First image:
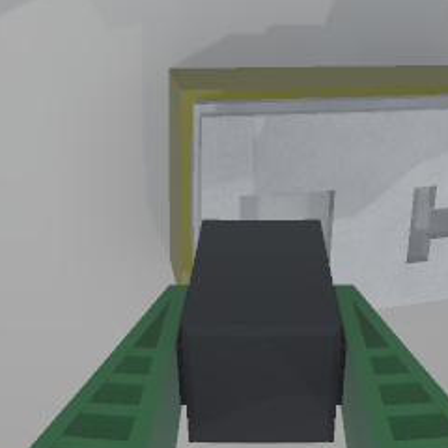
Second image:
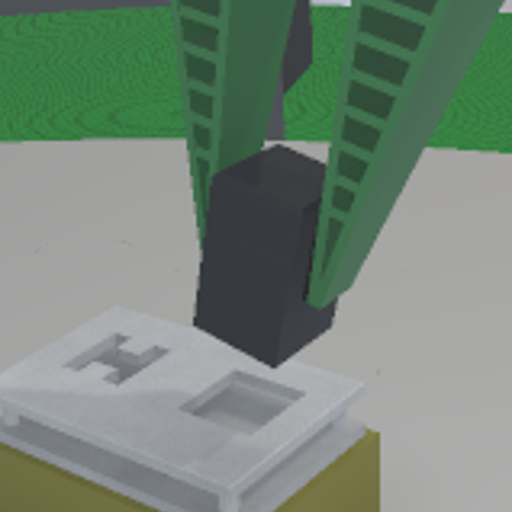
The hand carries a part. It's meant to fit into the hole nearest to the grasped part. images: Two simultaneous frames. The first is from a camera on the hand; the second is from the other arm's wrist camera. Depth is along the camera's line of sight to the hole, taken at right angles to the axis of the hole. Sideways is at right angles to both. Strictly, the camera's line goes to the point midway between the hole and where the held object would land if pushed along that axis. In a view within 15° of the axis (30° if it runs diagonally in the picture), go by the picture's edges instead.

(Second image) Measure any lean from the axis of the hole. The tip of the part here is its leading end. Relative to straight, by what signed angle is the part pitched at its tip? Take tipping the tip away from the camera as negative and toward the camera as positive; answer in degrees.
-8°

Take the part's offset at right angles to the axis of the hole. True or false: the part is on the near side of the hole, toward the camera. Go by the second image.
True

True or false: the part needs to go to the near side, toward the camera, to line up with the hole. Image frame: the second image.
False

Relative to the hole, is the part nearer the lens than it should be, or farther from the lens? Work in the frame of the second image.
Nearer

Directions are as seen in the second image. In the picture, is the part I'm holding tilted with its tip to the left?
Yes

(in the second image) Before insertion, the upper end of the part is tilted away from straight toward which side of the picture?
Right

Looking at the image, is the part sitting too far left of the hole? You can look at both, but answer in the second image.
No

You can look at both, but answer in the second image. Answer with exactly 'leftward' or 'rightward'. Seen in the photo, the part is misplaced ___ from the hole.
rightward

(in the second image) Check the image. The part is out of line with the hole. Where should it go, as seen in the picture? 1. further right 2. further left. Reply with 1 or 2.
2
